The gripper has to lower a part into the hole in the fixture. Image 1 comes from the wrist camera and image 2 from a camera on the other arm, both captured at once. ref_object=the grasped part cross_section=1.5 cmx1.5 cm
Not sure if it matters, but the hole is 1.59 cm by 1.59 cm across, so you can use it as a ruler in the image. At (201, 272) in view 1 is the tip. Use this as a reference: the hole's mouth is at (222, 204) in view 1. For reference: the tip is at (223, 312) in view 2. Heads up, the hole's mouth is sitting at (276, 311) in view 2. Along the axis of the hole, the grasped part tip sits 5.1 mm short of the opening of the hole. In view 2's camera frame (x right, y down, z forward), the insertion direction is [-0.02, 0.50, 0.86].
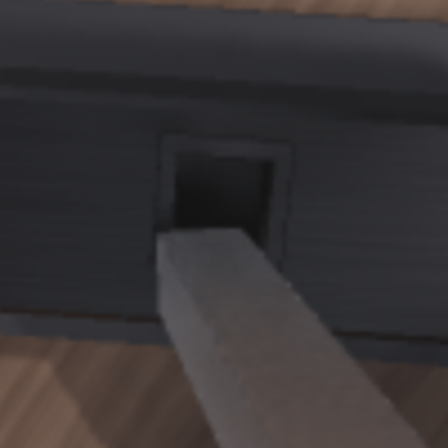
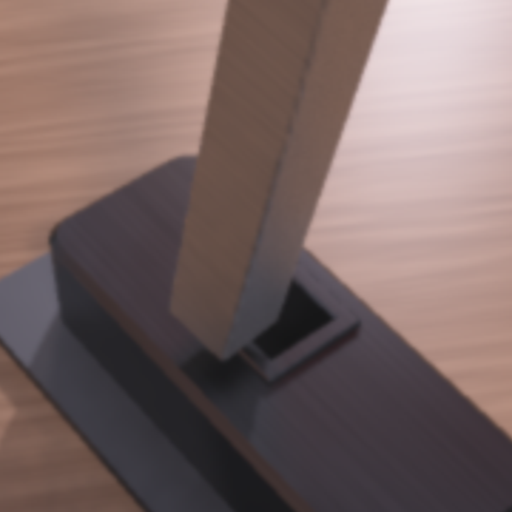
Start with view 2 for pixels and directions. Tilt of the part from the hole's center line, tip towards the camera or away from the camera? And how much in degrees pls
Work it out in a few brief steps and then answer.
Tip at (223, 312)
50 mm back along its center line: (275, 119)
If it were straight, that would be at (234, 96)
The difference has a component of 16.4 px towards the camera
At about 4.83 px/mm, that's 16.4 / 4.83 = 3.4 mm
Its back end leans asin(3.4 / 50) = 4° that way, so its tip points away from the camera
So: away, 4°
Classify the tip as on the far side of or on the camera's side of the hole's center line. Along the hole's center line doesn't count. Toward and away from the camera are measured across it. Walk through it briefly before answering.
View 2: tip at (223, 312), hole at (276, 311)
View 1: tip at (201, 272), hole at (222, 204)
Let g be the gap along the axis, d the offset away from view 2's camera, and s the offset to the right in view 2
s ≈ -9.8 mm
In view 2 it looks -1.3 mm out along the axis: 0.63 g + 0.78 d + 0.03 s = -1.3
In view 1 it looks 10.9 mm out along the axis: 0.24 g - 0.81 d - 0.53 s = 10.9
Solving: g = 5.2 mm, d = -5.5 mm
So: camera's side
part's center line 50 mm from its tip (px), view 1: (259, 365)
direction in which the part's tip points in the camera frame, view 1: [-0.08, -0.32, 0.95]
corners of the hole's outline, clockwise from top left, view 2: (217, 305), (281, 266), (335, 317), (271, 358)
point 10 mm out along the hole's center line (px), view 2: (280, 276)
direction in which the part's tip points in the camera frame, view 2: [-0.13, 0.43, 0.89]
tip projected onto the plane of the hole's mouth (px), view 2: (222, 329)
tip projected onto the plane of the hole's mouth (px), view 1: (200, 264)
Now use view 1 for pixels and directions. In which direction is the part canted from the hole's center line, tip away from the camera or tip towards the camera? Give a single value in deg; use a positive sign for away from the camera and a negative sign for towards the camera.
1
